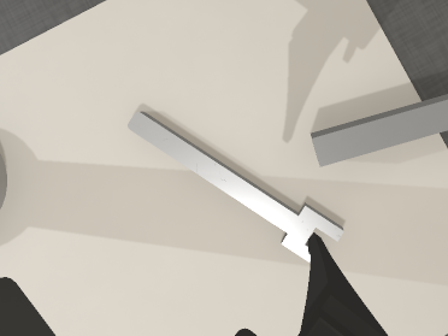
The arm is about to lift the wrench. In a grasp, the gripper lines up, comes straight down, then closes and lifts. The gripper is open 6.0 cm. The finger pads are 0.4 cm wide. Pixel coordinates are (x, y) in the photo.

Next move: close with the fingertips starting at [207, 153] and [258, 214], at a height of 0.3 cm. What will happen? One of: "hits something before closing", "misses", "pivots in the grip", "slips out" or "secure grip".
hits something before closing
